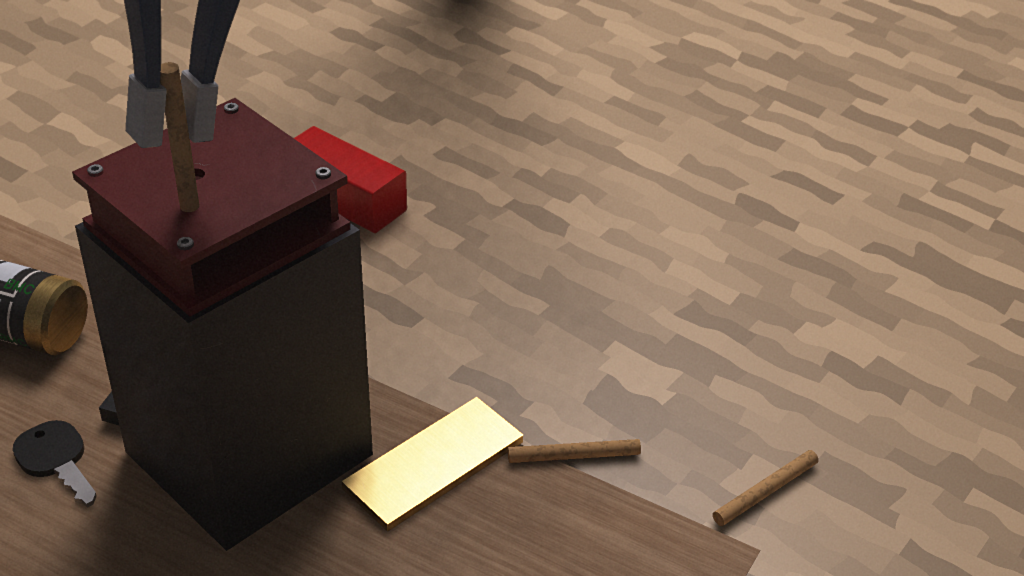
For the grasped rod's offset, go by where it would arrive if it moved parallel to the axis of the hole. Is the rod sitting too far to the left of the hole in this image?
Yes
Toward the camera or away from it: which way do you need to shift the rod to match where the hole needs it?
Away
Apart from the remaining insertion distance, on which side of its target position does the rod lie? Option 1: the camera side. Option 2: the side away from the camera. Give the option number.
1
